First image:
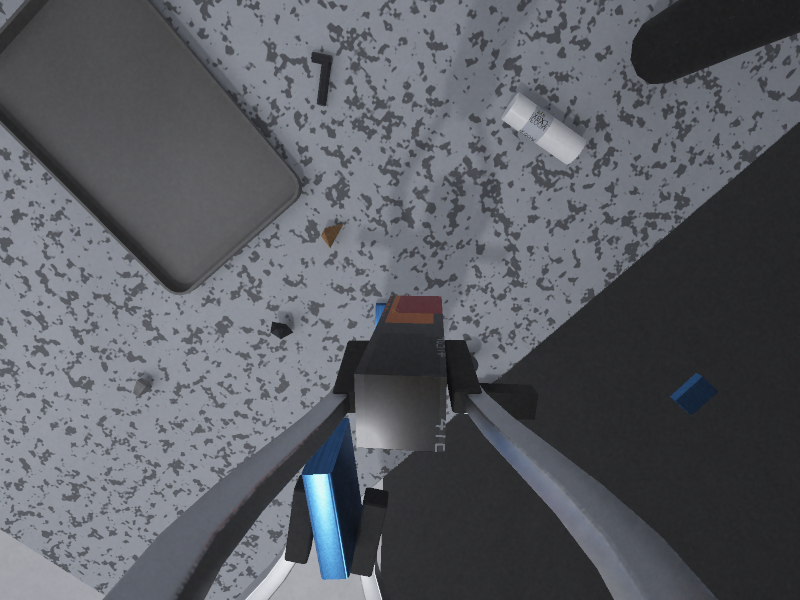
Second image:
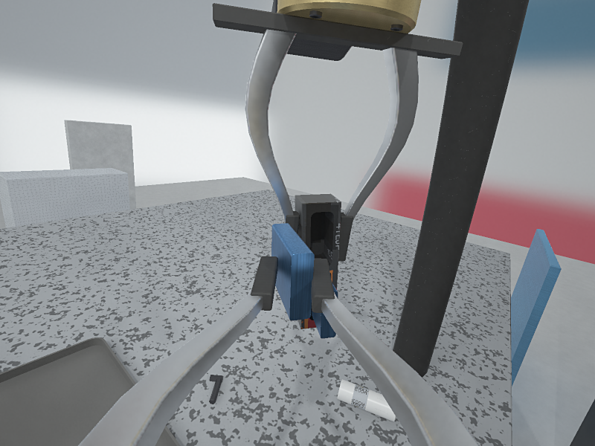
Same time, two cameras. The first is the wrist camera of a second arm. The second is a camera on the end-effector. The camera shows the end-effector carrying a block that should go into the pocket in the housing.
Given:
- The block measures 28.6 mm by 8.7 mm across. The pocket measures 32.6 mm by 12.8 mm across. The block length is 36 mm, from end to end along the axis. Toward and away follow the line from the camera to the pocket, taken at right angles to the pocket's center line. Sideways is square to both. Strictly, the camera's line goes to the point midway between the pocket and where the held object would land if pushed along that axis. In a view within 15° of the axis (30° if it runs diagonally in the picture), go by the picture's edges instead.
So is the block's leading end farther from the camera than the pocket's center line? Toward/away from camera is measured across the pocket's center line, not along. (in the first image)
yes

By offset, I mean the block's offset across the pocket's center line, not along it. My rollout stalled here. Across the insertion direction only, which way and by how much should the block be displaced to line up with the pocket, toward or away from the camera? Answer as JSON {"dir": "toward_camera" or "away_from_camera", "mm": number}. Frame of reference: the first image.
{"dir": "toward_camera", "mm": 3.3}

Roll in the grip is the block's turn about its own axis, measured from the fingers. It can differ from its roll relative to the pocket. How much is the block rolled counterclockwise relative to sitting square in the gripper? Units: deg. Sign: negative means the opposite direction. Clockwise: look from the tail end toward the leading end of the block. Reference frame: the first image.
0

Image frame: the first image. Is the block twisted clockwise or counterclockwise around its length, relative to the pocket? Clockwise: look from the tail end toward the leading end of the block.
clockwise

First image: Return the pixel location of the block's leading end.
[327, 443]

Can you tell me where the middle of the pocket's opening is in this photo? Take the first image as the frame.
[408, 406]

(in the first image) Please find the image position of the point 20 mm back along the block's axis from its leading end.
[336, 498]

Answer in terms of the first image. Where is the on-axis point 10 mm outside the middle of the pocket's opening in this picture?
[408, 436]

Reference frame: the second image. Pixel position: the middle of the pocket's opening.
[321, 240]

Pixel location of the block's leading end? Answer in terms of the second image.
[280, 251]

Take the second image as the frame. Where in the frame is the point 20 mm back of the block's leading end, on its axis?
[290, 269]

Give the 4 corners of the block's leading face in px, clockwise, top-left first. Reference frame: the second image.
[271, 224], [289, 223], [287, 276], [271, 277]

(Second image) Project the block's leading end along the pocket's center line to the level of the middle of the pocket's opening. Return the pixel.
[277, 241]

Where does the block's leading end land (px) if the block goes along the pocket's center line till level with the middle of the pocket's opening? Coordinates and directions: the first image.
[325, 405]

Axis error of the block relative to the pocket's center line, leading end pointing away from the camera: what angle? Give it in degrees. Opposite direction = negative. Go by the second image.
-3

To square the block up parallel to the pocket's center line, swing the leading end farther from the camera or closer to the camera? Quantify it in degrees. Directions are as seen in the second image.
3° farther
